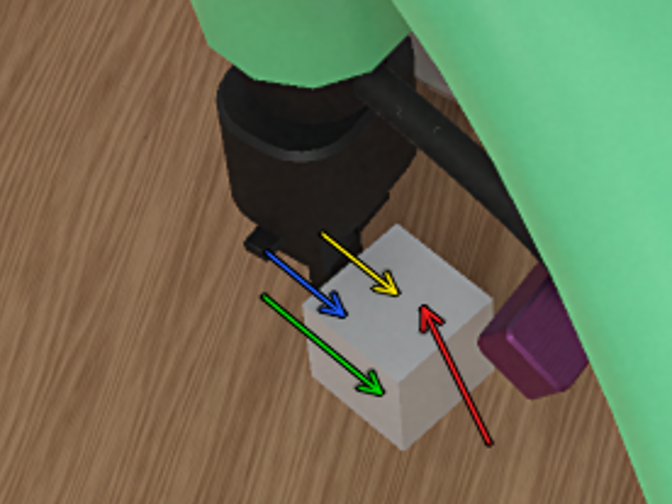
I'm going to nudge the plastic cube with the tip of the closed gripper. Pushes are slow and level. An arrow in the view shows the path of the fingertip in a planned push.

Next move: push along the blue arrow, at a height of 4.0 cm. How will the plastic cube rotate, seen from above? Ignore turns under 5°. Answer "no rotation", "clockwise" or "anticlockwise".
anticlockwise
